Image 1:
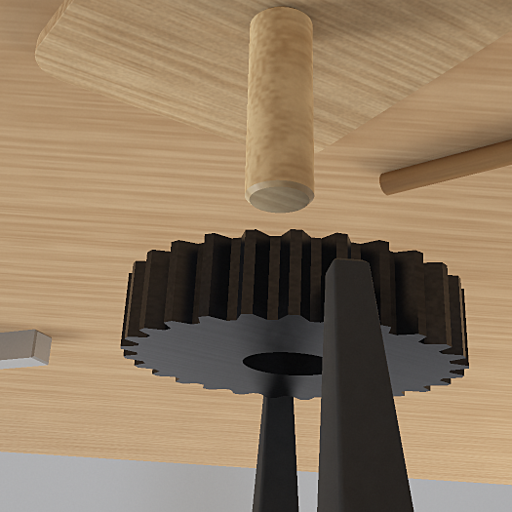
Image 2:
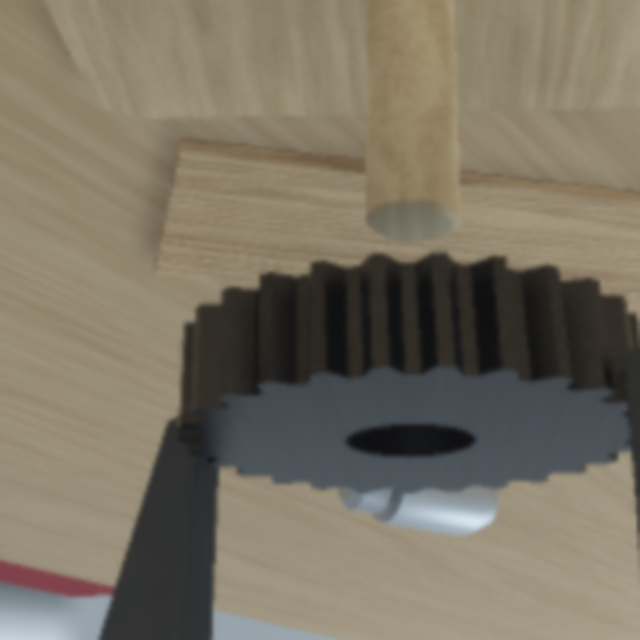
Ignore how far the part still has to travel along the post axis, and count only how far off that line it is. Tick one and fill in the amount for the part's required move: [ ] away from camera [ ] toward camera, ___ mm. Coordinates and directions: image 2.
Away from camera, 1.9 mm
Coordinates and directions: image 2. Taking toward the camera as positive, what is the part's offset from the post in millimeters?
1.9 mm
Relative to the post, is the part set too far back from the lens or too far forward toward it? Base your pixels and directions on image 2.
Too far forward toward the lens, 1.9 mm.
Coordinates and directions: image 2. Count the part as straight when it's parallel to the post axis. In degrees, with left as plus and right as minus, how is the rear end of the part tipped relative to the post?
-2°
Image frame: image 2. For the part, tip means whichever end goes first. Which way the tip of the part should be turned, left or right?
It should be turned to the right.
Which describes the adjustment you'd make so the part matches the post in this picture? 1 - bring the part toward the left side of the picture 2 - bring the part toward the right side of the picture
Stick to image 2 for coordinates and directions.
2
